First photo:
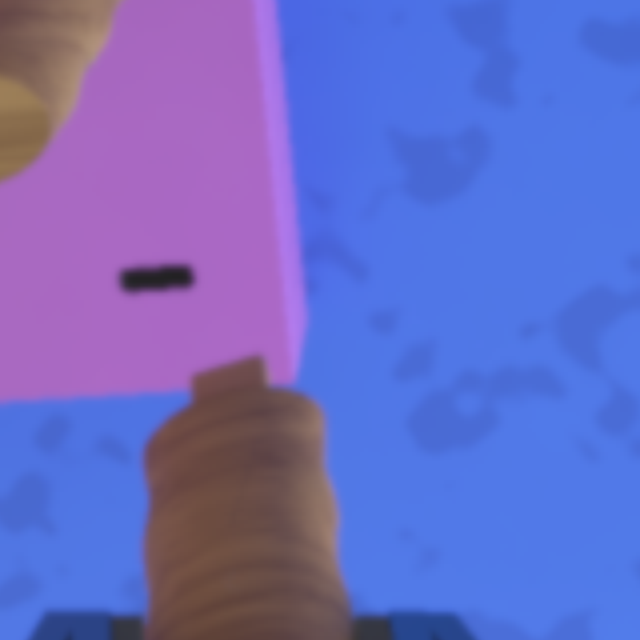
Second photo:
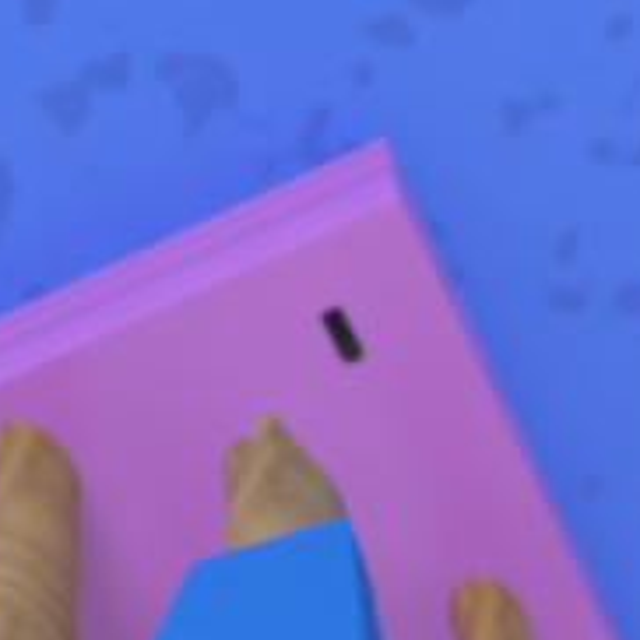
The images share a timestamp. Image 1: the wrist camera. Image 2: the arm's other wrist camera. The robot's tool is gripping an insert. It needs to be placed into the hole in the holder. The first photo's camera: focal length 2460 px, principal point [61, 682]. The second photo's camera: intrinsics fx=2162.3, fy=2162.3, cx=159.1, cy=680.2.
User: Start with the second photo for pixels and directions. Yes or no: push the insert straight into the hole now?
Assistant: No. Tilt the insert's rear end 8 degrees away from the camera, pivoting on its tip. Turn it 11 degrees clockwise, as seen from its rear end. Shift the insert 6 mm right and 7 mm away from the camera. Then push it straight in.
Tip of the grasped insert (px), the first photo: [228, 372]
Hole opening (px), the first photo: [156, 278]
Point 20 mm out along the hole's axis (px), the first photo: [118, 389]
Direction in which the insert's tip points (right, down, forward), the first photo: [0.03, -0.52, 0.85]
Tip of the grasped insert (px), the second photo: [283, 437]
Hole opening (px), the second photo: [342, 335]
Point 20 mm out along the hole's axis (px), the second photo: [364, 460]
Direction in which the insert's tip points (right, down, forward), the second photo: [0.03, -0.52, 0.85]
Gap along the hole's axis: 26 mm
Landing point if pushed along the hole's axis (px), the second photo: [262, 272]
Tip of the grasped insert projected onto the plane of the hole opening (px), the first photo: [266, 225]

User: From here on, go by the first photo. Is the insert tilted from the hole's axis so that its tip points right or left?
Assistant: Left

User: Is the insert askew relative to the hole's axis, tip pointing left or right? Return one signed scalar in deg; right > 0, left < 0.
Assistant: -7
